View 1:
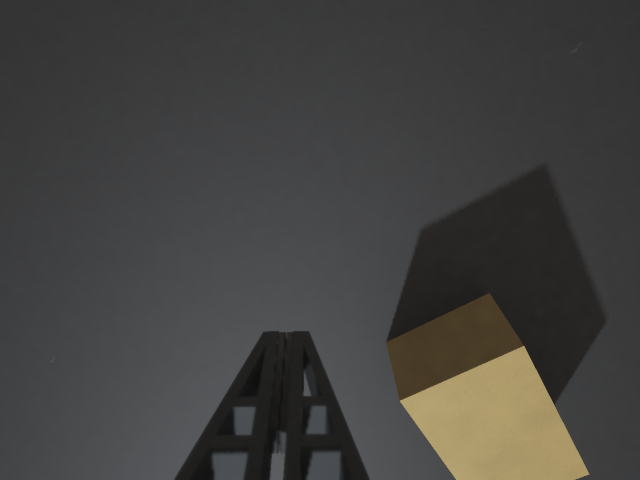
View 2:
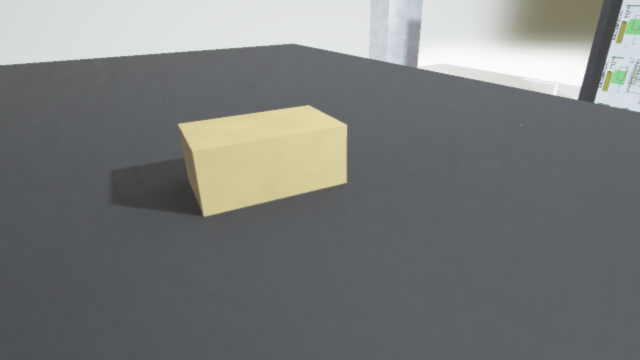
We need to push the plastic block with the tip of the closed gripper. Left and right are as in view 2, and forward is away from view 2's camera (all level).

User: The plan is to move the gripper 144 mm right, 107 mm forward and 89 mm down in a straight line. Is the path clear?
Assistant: No
